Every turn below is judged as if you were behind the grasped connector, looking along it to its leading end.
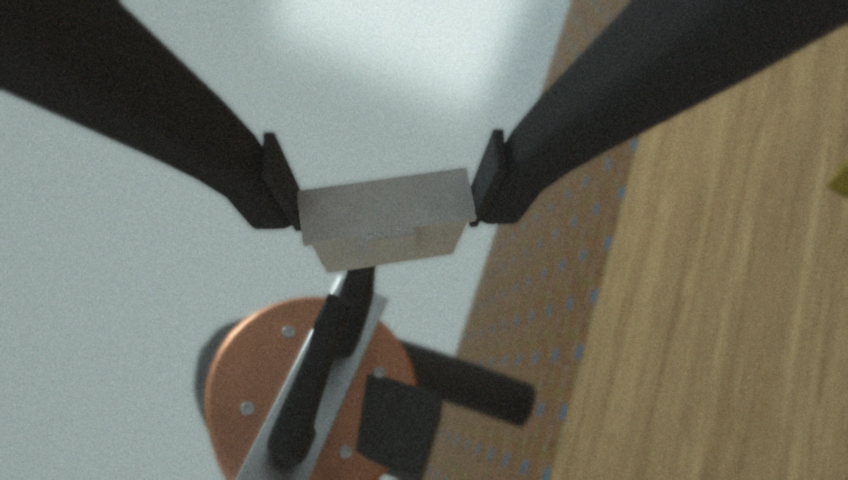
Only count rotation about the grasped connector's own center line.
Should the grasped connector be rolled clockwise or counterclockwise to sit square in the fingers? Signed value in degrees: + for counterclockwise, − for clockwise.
-7
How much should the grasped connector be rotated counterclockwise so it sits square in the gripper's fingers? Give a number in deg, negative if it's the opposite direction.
-7
